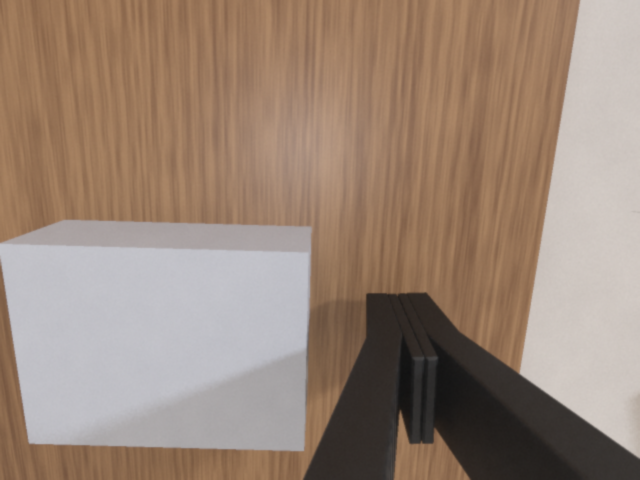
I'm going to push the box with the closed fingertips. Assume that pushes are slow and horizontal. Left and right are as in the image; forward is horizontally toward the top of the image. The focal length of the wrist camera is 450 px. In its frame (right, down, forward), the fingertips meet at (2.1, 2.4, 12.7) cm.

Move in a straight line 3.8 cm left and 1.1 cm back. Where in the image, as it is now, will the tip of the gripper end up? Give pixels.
(262, 363)

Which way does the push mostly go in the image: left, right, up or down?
left

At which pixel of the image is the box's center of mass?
(177, 329)

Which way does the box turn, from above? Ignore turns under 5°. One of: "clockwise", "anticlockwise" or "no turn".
clockwise

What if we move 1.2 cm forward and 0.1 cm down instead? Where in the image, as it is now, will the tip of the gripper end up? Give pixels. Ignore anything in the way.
(397, 284)
